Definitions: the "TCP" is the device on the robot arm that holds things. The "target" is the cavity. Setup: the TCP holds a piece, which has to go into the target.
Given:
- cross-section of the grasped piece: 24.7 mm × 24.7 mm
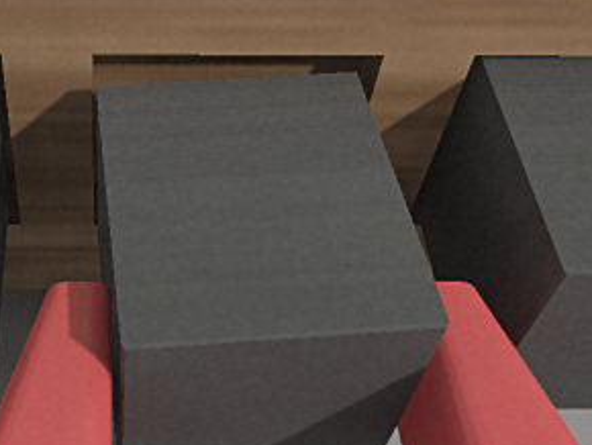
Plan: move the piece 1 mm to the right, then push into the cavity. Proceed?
Not yet. Tilt the piece's tail end 5° to the left, pivoting on its leading end. Then make that move, and push it straight in.

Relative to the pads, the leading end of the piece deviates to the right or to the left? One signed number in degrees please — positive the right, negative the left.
-4

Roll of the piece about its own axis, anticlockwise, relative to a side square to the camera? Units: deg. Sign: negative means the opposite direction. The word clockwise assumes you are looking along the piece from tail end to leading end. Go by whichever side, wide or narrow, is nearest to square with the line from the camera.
-12

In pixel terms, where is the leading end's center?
(215, 161)

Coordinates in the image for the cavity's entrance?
(224, 148)

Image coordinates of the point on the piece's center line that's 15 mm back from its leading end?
(241, 284)

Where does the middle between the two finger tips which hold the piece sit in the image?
(252, 318)

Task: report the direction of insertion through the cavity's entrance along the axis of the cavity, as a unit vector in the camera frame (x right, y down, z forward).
[0.00, -0.74, 0.67]

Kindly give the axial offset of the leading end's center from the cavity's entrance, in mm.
1

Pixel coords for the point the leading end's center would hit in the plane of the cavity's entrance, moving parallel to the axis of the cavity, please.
(214, 152)

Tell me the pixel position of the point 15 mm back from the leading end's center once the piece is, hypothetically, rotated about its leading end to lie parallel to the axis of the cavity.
(228, 286)
